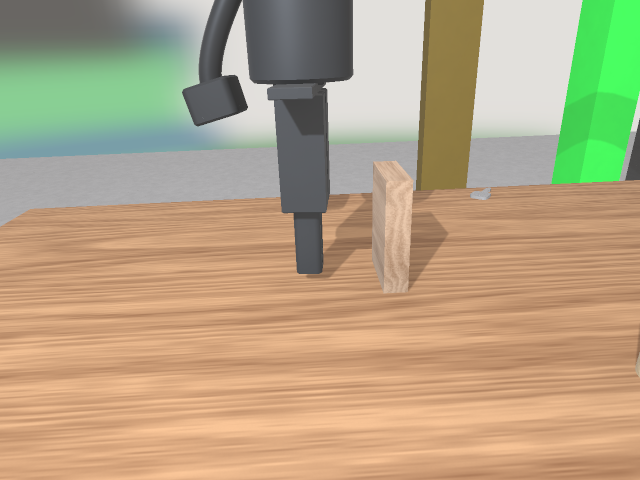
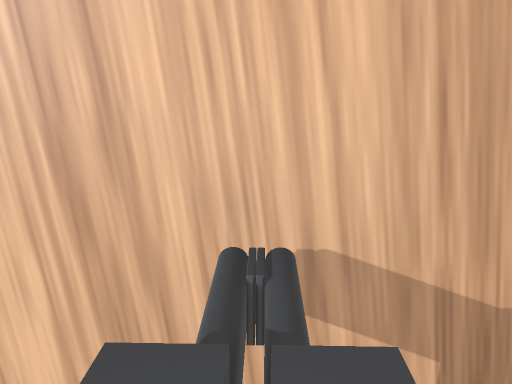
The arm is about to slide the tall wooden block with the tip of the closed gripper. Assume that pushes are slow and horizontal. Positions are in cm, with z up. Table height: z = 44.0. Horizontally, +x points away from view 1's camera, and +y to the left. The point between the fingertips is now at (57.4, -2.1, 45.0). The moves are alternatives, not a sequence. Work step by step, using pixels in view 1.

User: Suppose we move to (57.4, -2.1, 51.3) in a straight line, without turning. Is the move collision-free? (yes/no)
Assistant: Path of the gripper's tip: (310, 267) to (306, 182)
Height above the table: 1.0 cm to 7.3 cm
Nothing is in the way.
Answer: yes

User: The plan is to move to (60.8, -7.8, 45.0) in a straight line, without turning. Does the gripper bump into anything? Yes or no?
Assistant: Path of the gripper's tip: (310, 267) to (382, 246)
Height above the table: 1.0 cm to 1.0 cm
After 3.9 cm, a finger hits the tall wooden block at (373, 161).
Answer: Yes
